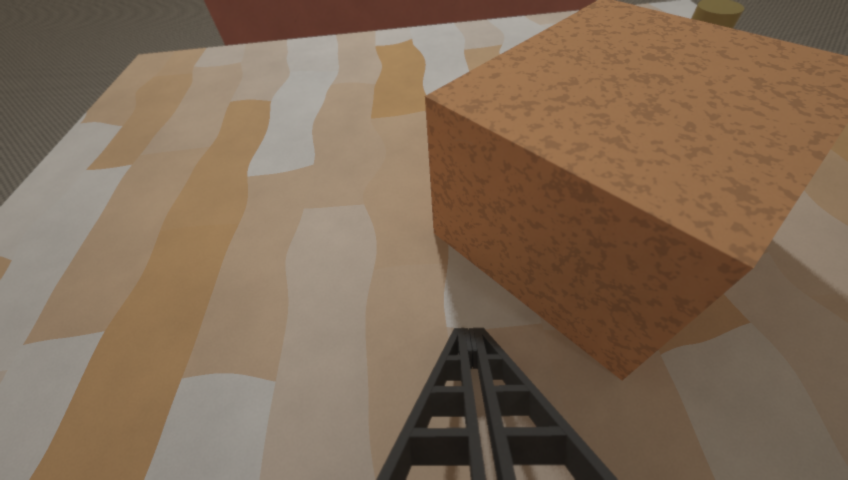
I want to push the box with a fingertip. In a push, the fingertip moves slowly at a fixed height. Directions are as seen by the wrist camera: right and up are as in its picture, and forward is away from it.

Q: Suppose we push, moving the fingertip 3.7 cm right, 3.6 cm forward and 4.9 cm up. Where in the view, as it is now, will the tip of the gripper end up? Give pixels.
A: [529, 225]

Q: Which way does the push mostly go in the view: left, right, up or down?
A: up

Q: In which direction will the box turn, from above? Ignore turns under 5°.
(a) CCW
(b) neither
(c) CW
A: c
